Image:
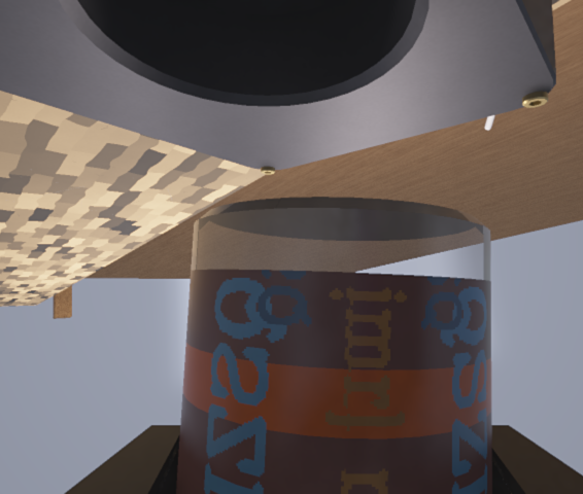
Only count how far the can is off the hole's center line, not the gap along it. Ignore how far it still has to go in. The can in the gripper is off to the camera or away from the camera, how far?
Away from the camera, 13.2 mm.

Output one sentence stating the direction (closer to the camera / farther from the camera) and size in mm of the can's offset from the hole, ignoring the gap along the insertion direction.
The can is 13.2 mm farther from the camera.

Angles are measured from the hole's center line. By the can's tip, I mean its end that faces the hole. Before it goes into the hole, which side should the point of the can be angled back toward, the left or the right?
It should be angled back toward the left.

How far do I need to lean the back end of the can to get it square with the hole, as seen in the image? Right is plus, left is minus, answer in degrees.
2°

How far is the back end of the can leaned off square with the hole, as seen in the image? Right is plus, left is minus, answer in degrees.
-2°

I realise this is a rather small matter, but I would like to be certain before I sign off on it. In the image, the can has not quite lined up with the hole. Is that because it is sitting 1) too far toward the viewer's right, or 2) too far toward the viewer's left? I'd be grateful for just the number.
1
